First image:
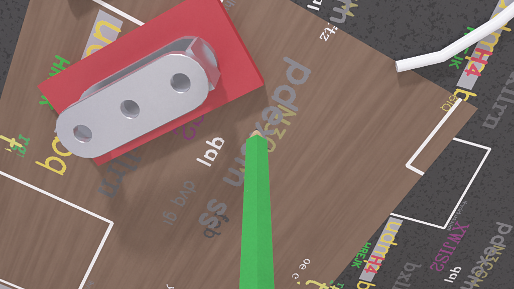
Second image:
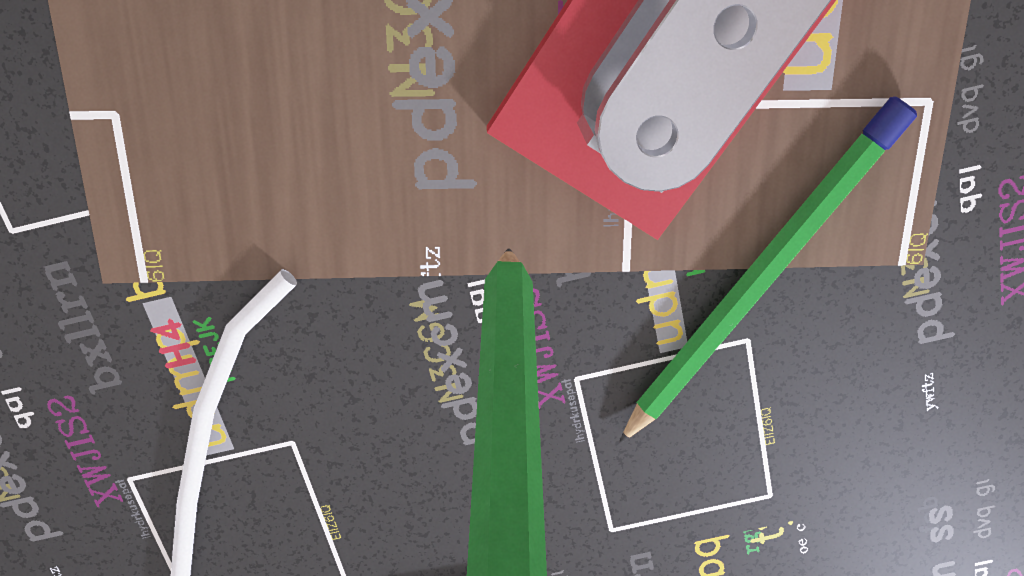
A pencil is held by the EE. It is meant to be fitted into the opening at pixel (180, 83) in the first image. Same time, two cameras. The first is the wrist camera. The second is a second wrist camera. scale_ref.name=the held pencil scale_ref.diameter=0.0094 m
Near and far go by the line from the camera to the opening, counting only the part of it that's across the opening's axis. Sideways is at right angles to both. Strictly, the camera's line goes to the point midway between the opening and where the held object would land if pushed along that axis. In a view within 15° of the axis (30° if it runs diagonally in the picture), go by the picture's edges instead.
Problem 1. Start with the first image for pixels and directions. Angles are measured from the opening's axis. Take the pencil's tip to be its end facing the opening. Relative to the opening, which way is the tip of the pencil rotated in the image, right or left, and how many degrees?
Left, 3 degrees
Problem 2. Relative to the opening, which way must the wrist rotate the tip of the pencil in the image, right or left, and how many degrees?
Right, 3 degrees
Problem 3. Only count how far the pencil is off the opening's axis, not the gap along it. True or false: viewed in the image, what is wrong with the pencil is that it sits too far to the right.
True
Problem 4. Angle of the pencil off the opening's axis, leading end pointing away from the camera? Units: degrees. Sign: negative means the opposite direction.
2
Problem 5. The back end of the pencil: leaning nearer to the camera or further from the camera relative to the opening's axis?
nearer
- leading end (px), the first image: (256, 129)
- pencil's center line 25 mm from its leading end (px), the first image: (256, 156)
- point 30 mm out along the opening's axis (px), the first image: (166, 105)
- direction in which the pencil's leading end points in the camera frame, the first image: [0.00, -0.43, 0.90]
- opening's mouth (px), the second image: (657, 136)
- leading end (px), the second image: (508, 250)
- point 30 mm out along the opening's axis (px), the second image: (683, 170)
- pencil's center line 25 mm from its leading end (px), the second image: (508, 303)
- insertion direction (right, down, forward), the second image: [-0.04, -0.39, 0.92]
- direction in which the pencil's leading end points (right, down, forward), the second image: [0.00, -0.43, 0.90]
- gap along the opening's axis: 39.7 mm
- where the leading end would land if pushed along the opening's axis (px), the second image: (502, 193)
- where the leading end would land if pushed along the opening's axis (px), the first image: (261, 96)
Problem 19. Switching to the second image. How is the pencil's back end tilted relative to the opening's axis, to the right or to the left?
left
